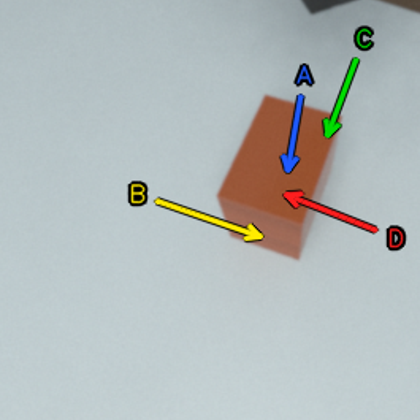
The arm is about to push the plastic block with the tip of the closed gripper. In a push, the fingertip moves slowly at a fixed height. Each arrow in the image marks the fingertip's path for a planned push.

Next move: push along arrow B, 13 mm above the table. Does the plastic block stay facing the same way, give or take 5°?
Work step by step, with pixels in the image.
The push goes from (157, 201) to (260, 236).
In the image, it goes mostly right.
The center of mass is at (282, 180). Projected to the push's height, it's at (282, 191).
The push's line passes below the center of mass.
Pushing right, below the center of mass, turns it counterclockwise.
Answer: No.
